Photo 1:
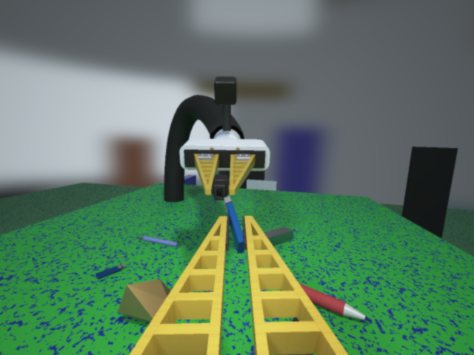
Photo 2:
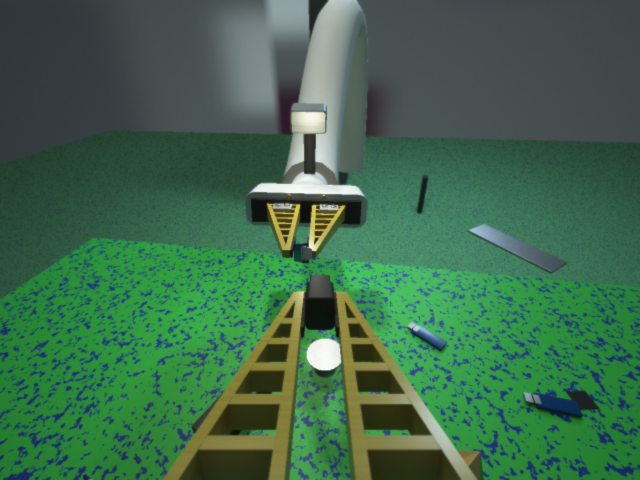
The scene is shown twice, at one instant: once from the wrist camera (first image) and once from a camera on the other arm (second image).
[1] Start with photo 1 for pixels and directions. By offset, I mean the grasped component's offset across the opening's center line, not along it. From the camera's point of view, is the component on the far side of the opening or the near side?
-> The near side
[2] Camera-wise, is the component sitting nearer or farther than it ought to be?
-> nearer
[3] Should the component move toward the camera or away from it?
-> away
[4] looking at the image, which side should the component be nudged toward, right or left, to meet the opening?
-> left
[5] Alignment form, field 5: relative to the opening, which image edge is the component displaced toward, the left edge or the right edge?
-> Right edge
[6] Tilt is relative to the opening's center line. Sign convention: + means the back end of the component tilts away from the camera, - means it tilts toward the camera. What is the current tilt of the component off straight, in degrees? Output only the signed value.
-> +21
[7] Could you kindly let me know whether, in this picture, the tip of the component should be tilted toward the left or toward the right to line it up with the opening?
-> The tip should be tilted toward the right.
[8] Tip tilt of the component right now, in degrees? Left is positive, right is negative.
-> +17°
